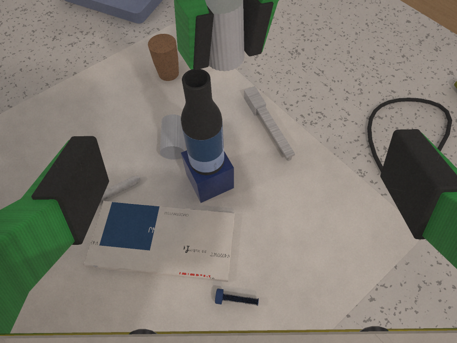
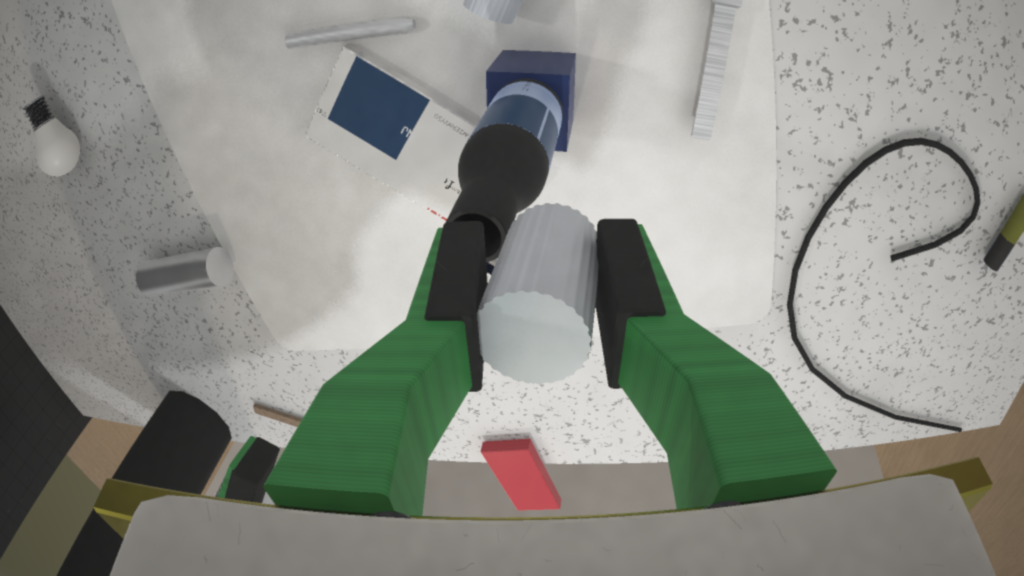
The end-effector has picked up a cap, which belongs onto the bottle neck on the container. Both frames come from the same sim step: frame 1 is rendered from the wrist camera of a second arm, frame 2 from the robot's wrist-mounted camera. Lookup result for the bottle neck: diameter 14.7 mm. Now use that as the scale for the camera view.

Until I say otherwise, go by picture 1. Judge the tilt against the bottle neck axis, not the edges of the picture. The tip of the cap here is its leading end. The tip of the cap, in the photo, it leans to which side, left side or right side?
right

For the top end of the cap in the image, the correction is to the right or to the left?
right

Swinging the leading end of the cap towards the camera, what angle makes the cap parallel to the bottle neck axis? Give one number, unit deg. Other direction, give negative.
-3

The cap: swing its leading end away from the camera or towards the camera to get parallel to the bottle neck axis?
away

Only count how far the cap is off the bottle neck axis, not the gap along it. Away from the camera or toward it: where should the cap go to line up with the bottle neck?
Toward it

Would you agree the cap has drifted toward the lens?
No
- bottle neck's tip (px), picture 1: (196, 78)
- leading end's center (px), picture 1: (225, 58)
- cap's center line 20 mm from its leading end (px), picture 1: (222, 23)
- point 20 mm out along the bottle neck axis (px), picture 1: (191, 47)
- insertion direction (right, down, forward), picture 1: [0.01, 0.49, 0.87]
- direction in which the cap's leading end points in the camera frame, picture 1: [0.05, 0.54, 0.84]
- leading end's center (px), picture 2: (553, 245)
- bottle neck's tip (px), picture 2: (474, 236)
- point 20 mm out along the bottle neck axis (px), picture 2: (452, 292)
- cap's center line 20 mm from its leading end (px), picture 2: (540, 300)
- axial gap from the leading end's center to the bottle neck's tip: 4.2 mm
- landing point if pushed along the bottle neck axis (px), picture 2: (555, 234)
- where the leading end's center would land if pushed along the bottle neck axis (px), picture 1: (225, 64)
